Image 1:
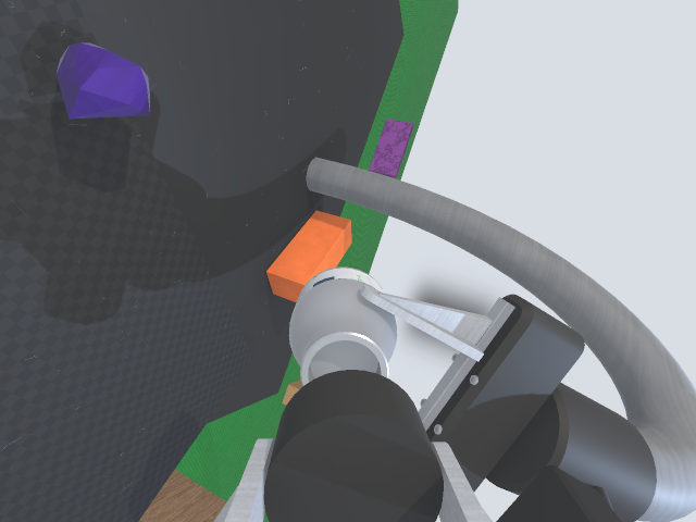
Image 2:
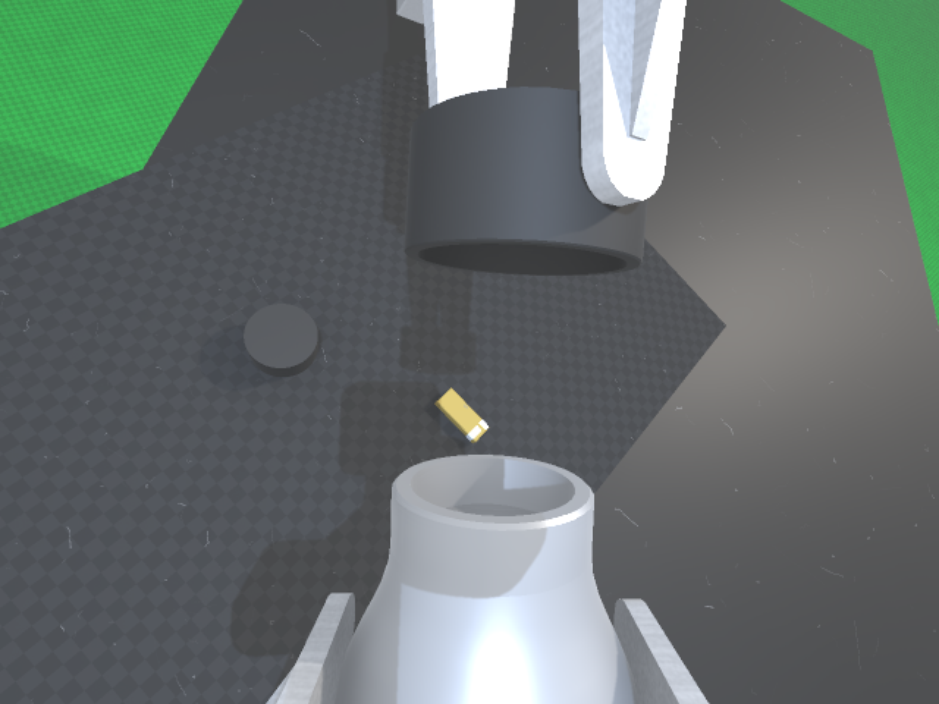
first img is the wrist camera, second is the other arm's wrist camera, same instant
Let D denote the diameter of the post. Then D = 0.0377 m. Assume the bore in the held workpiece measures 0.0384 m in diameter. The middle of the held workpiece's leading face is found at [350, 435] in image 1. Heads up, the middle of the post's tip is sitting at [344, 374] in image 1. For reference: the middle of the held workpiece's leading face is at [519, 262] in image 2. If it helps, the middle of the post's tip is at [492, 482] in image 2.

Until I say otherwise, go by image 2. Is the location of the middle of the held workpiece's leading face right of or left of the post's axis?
right
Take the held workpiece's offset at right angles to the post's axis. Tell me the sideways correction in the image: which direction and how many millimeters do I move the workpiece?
Left, 3.8 mm
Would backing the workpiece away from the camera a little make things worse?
Yes
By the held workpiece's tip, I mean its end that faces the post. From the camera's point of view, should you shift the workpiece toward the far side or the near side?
The near side
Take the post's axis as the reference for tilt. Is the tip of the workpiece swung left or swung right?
It's swung left.
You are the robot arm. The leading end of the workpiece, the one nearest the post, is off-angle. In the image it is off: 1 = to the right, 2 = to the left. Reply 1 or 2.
2
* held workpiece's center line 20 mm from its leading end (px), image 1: [354, 492]
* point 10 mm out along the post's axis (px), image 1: [345, 387]
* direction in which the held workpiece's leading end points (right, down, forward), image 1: [-0.05, -0.18, 0.98]
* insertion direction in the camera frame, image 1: [-0.03, -0.20, 0.98]
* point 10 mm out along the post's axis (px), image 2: [493, 430]
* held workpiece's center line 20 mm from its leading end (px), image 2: [527, 153]
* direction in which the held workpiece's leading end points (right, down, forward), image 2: [-0.06, 1.00, 0.06]
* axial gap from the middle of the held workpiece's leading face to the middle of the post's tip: 41.7 mm
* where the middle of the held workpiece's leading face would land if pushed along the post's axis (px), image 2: [511, 480]
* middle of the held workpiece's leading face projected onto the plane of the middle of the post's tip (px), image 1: [346, 365]
